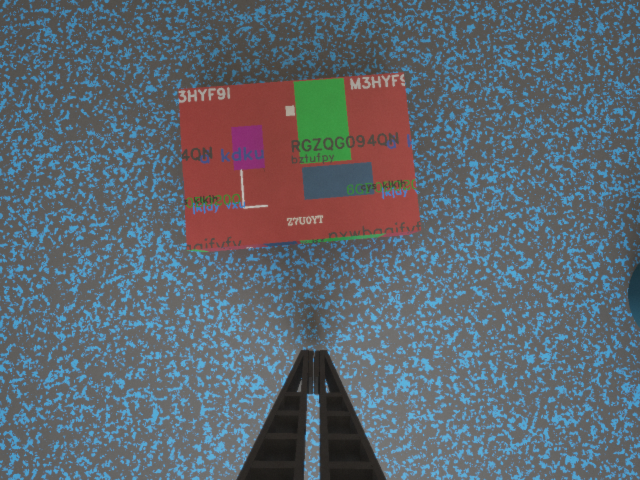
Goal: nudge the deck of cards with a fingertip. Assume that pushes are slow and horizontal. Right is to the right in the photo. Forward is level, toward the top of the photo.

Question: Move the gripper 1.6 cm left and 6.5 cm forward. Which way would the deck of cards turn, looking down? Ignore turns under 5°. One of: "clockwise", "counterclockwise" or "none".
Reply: clockwise

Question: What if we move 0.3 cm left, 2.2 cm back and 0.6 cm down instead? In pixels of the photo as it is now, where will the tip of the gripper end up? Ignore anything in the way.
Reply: (306, 409)

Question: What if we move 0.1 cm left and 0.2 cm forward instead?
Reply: (312, 353)

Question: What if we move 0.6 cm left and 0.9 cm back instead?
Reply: (298, 382)

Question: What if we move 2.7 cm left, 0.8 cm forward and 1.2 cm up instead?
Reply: (237, 345)
